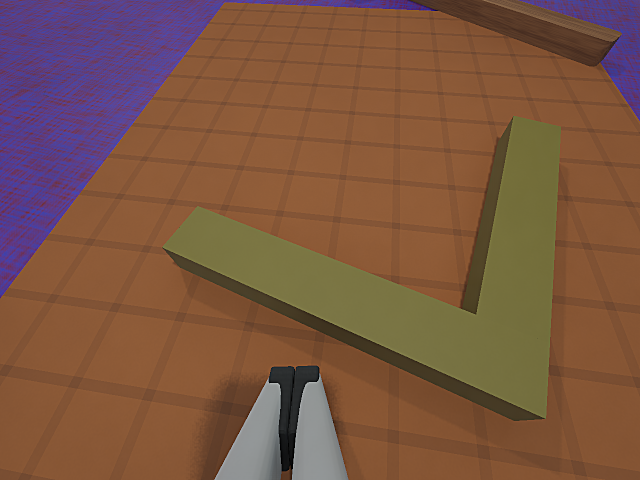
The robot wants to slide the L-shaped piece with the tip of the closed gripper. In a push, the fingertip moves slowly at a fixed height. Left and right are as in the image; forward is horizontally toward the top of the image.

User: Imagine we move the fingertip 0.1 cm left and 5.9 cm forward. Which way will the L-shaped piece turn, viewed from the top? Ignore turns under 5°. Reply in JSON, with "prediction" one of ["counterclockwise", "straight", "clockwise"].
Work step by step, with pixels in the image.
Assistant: The push goes from [295, 382] to [299, 240].
In the image, it goes mostly up.
The center of mass is at [426, 256]. Projected to the push's height, it's at [428, 252].
The push's line passes left of the center of mass.
Pushing up, left of the center of mass, turns it clockwise.
Answer: {"prediction": "clockwise"}
